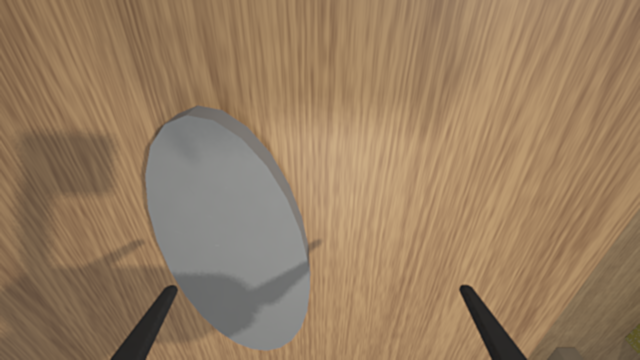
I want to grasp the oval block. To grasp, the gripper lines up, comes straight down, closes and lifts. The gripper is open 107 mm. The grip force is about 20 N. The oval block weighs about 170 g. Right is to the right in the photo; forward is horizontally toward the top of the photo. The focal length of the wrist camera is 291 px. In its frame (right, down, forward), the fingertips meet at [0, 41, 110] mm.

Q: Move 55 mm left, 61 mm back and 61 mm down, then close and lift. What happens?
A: It's held firmly, and lifts cleanly.
